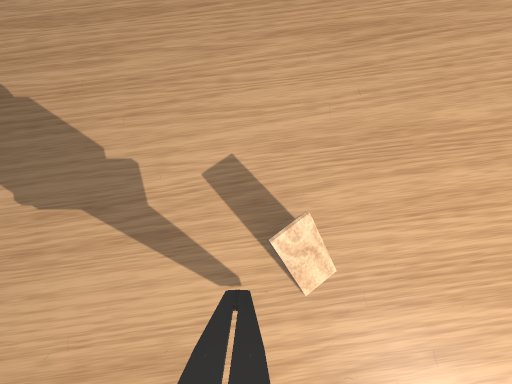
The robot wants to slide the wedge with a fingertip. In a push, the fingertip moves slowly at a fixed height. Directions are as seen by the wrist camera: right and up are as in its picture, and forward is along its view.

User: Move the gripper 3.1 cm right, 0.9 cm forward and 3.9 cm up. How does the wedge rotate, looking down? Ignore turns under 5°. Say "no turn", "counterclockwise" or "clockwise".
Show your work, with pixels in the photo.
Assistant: The push goes from (238, 292) to (276, 239).
In the photo, it goes mostly up.
The center of mass is at (297, 248).
The push's line passes left of the center of mass.
Pushing up, left of the center of mass, turns it clockwise.
Answer: clockwise

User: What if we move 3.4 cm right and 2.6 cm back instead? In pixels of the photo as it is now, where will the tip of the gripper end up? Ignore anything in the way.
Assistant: (286, 310)

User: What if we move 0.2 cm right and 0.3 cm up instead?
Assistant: (241, 288)
